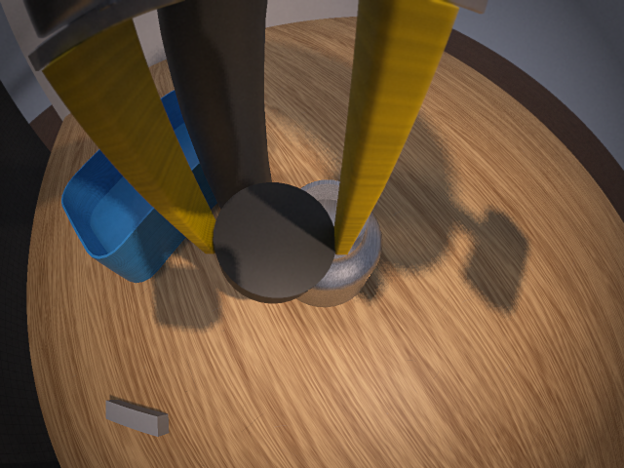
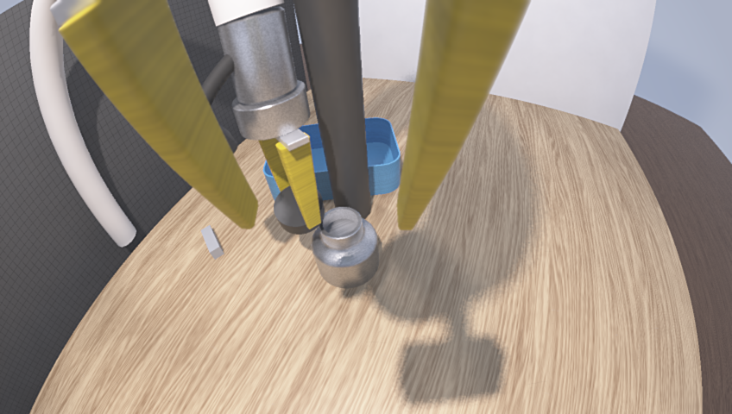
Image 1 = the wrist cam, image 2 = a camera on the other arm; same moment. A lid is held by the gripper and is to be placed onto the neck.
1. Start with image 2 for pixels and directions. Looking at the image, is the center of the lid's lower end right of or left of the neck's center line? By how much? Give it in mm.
Left, 40.9 mm
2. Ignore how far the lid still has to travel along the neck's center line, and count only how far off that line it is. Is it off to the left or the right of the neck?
left
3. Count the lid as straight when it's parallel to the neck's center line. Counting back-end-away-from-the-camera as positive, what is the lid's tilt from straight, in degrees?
-15 degrees
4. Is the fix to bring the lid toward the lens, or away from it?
Toward the lens, 17.4 mm.
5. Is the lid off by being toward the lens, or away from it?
Away from the lens, 17.4 mm.
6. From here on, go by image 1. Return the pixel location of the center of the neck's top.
[329, 209]
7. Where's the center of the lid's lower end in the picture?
[271, 249]
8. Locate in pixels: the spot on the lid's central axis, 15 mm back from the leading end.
[275, 238]
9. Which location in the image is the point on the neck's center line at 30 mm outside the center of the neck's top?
[332, 177]
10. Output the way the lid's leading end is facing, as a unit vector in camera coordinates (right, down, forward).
[-0.24, 0.38, 0.89]
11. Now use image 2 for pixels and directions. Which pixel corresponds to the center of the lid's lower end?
[301, 212]
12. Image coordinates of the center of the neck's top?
[340, 221]
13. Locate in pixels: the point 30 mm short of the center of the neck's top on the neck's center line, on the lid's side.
[336, 202]
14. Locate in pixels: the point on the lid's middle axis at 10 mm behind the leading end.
[299, 208]
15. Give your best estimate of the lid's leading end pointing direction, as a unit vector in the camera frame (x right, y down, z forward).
[-0.01, 0.52, 0.86]
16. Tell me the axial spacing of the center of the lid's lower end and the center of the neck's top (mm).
12.4 mm
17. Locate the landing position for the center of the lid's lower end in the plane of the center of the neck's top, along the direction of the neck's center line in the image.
[303, 220]
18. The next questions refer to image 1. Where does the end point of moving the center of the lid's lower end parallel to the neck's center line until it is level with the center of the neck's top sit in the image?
[275, 258]
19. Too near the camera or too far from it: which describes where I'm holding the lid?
Too near the camera.
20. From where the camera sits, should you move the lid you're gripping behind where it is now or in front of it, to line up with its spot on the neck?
Behind
